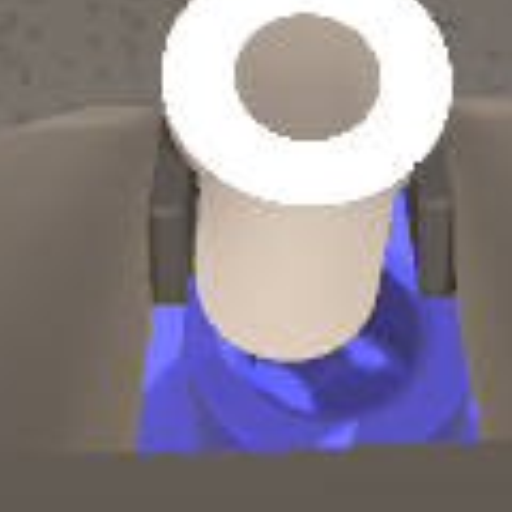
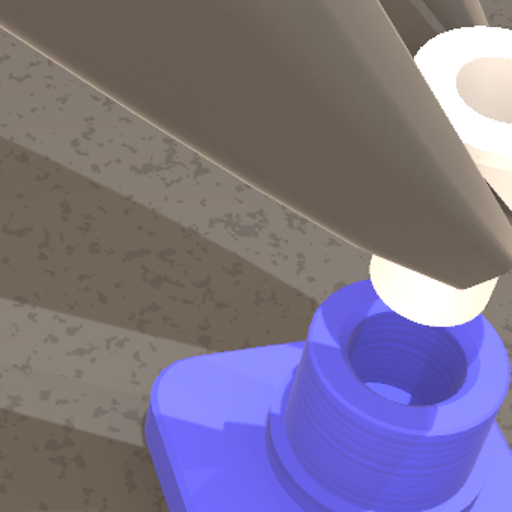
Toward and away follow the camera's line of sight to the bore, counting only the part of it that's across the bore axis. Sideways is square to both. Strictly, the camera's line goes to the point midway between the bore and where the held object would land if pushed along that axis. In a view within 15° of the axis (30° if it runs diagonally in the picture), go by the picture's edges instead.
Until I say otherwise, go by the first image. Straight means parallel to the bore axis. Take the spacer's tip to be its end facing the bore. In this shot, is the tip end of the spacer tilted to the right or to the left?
It's tilted to the left.

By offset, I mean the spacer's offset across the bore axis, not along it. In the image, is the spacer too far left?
Yes
